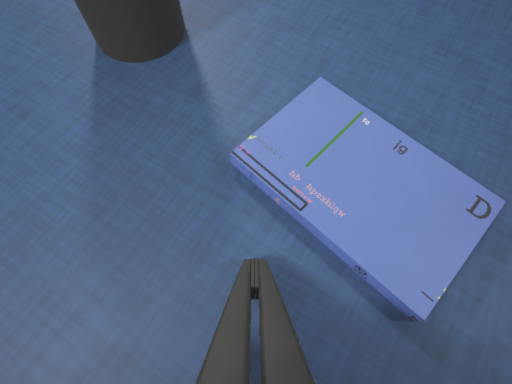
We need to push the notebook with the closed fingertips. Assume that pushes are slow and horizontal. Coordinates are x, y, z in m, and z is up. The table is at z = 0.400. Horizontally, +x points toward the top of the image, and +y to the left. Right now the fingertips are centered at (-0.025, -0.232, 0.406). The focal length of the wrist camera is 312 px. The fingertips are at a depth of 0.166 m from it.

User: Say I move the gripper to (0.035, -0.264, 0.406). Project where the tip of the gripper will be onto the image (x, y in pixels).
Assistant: (307, 165)

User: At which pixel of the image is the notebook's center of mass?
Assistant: (359, 181)

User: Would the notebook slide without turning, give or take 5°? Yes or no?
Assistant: No
